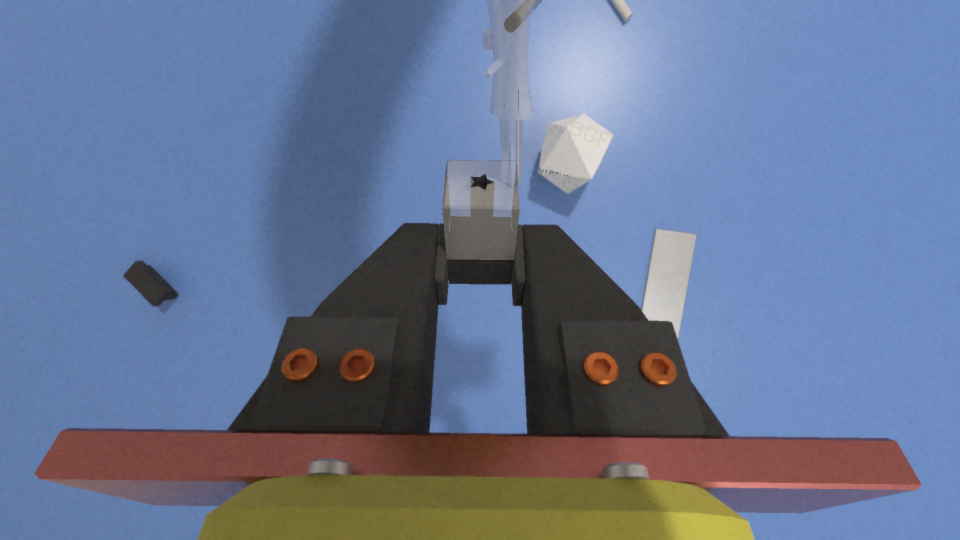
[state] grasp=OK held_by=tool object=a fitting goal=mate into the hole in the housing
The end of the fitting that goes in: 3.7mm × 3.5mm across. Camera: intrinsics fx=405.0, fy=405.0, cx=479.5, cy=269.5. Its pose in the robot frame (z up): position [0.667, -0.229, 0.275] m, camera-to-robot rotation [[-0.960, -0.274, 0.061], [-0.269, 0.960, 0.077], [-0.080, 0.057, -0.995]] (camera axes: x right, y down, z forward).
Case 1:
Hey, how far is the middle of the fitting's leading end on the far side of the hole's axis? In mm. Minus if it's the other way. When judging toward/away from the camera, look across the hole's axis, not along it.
0.4

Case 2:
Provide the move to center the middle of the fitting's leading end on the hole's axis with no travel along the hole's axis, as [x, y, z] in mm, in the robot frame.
[5.3, 1.5, 0.5]

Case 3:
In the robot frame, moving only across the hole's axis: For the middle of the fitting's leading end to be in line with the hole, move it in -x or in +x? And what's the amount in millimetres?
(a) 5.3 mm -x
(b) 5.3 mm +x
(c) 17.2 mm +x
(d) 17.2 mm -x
b

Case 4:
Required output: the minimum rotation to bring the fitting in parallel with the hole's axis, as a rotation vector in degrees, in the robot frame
[-1, -4, -3]

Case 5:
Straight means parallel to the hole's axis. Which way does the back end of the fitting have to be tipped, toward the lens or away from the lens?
Toward the lens

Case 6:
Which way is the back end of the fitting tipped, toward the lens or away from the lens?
Away from the lens

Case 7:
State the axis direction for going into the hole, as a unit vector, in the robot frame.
[-0.11, 0.64, -0.76]

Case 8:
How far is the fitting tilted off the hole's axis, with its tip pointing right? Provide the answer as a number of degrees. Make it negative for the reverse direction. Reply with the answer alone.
4.7

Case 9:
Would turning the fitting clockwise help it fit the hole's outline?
No.

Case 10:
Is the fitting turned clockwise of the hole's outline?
Yes.

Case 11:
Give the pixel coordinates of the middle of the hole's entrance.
(481, 181)

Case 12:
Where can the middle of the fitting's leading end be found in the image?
(512, 180)

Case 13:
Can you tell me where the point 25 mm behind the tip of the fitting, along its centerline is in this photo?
(510, 29)

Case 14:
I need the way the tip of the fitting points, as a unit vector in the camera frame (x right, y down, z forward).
[0.07, 0.63, 0.77]

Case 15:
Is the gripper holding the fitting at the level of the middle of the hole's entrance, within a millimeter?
Yes

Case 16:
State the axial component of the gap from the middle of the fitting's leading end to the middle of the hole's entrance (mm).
0.3 mm

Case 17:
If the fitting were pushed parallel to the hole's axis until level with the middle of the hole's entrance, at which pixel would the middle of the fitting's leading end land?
(512, 181)

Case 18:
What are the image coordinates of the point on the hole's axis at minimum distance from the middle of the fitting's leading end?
(481, 180)

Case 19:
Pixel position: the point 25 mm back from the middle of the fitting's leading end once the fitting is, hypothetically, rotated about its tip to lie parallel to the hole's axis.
(525, 32)
